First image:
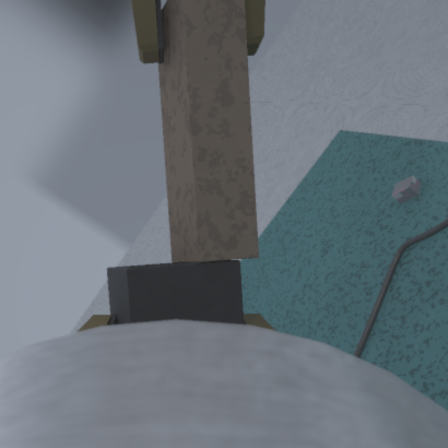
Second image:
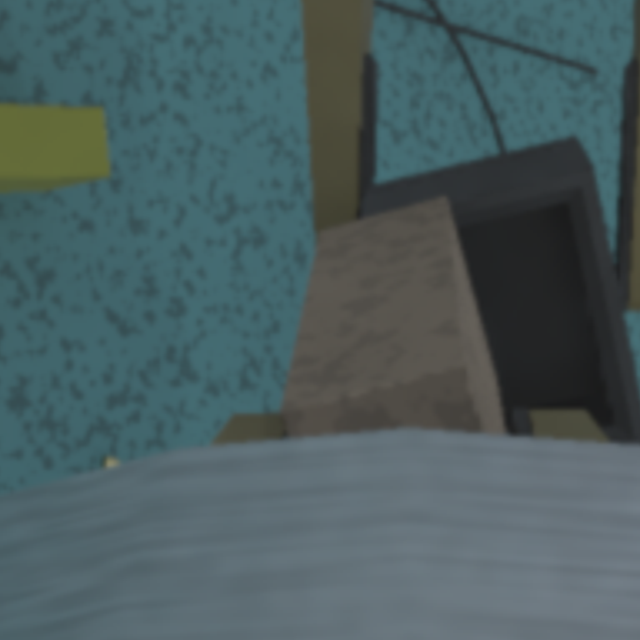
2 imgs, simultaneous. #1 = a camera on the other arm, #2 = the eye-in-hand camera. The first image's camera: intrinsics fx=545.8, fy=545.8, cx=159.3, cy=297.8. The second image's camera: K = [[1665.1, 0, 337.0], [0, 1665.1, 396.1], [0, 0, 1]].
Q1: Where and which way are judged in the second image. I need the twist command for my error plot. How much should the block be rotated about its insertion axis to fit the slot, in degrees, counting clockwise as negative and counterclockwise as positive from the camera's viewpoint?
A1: -1.9°
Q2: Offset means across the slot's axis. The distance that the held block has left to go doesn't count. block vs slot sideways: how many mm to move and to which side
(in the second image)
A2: 12.3 mm, right
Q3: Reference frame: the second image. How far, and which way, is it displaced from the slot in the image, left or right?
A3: 12.3 mm left
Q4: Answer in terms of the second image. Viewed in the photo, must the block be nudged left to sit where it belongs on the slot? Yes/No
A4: No
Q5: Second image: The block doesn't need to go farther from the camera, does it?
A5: Yes, it does.
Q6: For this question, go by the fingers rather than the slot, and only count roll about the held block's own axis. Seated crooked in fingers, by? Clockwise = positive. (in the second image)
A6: -15.0°
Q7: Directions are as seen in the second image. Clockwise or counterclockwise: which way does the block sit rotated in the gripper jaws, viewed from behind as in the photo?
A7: Counterclockwise
